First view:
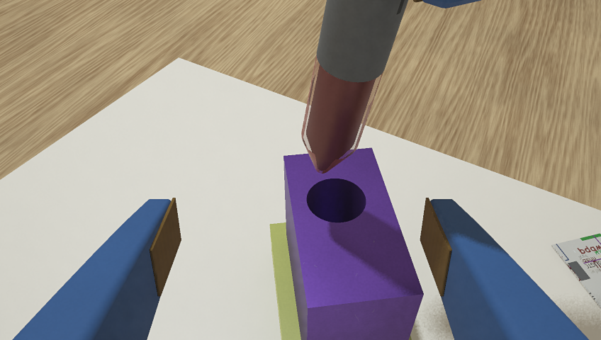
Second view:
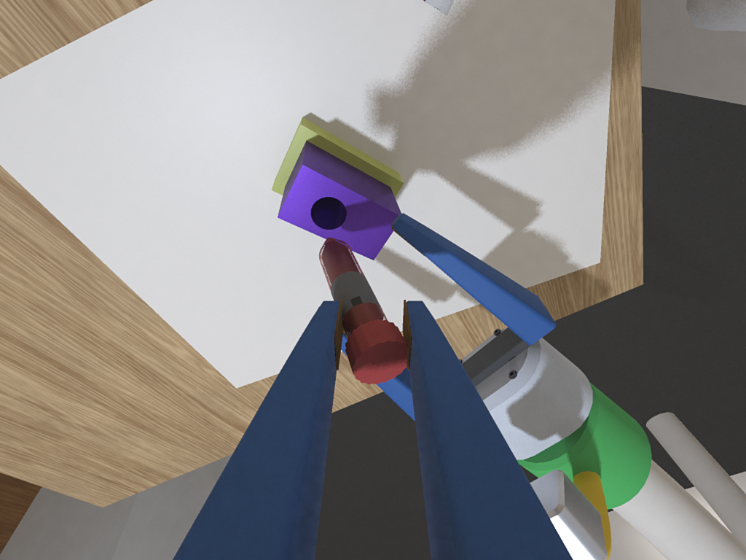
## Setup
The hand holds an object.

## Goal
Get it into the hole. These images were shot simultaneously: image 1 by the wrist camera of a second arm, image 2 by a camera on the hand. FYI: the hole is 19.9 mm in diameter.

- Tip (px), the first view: (321, 168)
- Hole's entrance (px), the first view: (336, 199)
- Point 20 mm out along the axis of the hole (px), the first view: (339, 155)
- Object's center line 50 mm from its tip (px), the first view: (358, 32)
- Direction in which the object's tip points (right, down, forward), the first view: [-0.13, 0.60, 0.79]
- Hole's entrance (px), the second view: (328, 213)
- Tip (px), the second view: (329, 240)
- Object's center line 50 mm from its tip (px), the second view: (353, 297)
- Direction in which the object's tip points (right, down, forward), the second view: [-0.30, -0.56, 0.77]
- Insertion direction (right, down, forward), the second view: [-0.11, -0.59, 0.80]
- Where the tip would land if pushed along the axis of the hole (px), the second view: (328, 224)
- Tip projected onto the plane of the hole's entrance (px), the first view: (320, 208)
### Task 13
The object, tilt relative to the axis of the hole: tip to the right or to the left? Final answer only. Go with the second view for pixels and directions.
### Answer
Left
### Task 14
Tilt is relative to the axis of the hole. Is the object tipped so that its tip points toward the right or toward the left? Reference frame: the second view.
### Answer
Its tip points toward the left.
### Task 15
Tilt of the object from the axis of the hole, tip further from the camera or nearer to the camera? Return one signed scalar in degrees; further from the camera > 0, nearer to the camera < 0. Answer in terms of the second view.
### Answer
1.2
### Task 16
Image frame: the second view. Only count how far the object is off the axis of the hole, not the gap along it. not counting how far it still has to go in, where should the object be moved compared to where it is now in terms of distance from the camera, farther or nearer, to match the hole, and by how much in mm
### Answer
nearer, 6.6 mm
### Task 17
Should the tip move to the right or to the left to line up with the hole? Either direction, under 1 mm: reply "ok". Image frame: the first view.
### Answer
Right
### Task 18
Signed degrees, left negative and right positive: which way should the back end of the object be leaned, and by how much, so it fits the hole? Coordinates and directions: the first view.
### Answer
-8.0°
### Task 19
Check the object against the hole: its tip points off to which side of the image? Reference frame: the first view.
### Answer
Left
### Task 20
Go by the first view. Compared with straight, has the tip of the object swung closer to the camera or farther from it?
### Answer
farther
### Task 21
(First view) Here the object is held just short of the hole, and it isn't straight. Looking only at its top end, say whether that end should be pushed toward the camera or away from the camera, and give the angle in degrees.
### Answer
Away from the camera, 7.7°
